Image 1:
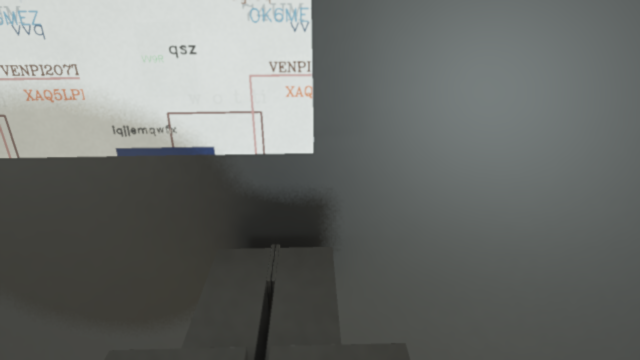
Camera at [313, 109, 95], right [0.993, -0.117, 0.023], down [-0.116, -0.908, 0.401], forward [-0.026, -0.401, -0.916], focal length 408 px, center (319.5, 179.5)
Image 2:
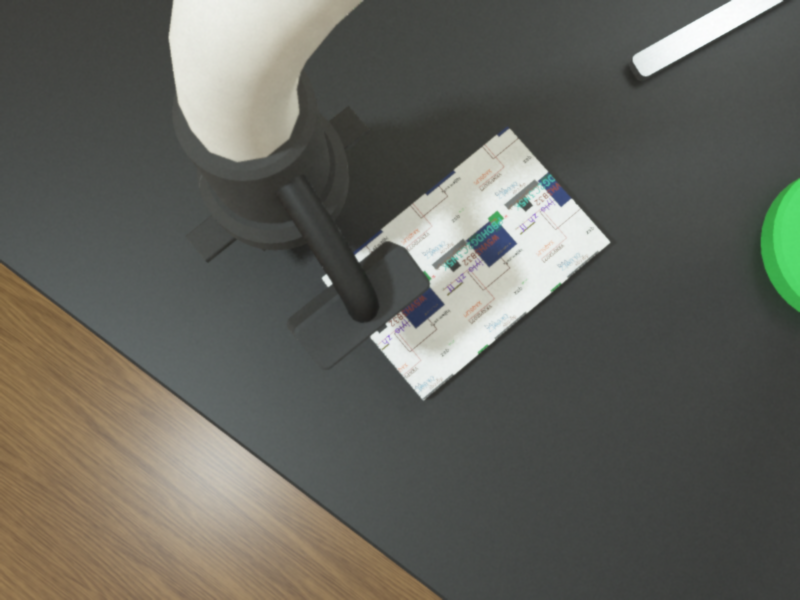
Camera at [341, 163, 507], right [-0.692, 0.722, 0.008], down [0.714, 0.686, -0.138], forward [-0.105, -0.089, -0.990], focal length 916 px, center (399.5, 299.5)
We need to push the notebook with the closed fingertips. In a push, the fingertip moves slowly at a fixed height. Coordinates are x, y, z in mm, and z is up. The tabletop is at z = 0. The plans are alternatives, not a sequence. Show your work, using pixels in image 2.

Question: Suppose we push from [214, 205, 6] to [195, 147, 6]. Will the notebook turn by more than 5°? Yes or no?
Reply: Center of mass: [465, 261]
Path: [606, 313] to [553, 217]
Looking along the push, its line passes 55 mm right of the center of mass.
Pushing on the right turns it counterclockwise.
Answer: Yes

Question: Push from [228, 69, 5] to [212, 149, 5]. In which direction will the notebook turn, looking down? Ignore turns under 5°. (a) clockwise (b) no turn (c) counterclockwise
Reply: Center of mass: [465, 261]
Path: [411, 163] to [534, 241]
Looking along the push, its line passes 31 mm left of the center of mass.
Pushing on the left turns it clockwise.
Answer: a

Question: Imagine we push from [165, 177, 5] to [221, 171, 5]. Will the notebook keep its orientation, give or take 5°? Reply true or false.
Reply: Center of mass: [465, 261]
Path: [628, 215] to [552, 279]
Looking along the push, its line passes 38 mm left of the center of mass.
Pushing on the left turns it clockwise.
Answer: false

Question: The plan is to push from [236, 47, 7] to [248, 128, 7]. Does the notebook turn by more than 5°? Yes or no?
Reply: Center of mass: [465, 261]
Path: [373, 148] to [462, 259]
Looking along the push, its line passes 1 mm right of the center of mass.
That leaves almost no lever to turn it.
Answer: No
